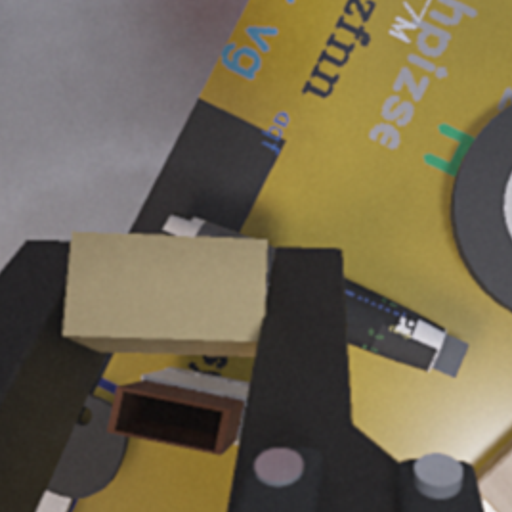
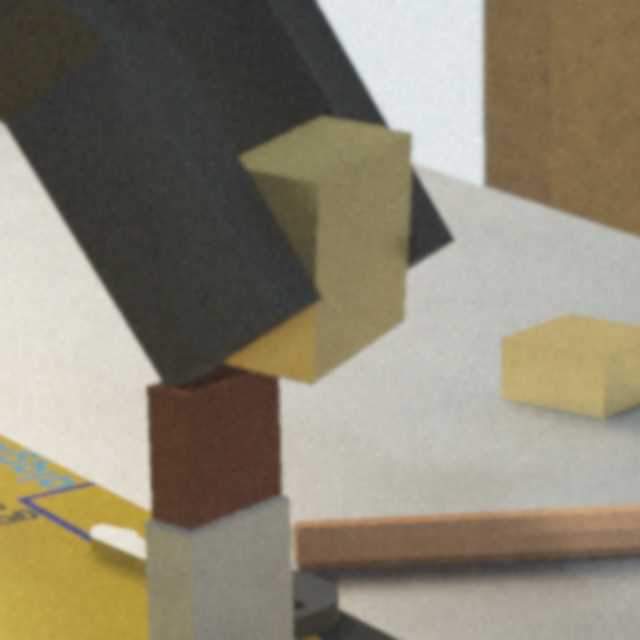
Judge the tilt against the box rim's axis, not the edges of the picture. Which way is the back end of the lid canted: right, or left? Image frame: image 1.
It's canted right.

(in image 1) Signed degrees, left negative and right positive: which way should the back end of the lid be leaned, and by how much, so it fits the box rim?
-6°

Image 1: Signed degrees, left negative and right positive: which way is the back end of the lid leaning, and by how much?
+6°

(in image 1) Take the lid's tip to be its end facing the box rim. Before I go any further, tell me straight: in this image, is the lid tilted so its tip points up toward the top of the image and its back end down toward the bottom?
No

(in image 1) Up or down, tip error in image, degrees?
Down 6°

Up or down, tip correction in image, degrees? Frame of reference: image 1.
Up 6°

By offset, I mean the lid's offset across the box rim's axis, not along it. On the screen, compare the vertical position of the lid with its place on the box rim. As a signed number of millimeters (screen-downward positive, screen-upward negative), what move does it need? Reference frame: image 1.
+17 mm

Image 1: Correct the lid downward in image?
Yes

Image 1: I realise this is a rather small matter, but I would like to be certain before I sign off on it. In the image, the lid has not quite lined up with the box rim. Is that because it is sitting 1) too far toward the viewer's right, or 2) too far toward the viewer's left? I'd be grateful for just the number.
1

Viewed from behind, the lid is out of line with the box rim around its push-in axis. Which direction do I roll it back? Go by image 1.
Clockwise
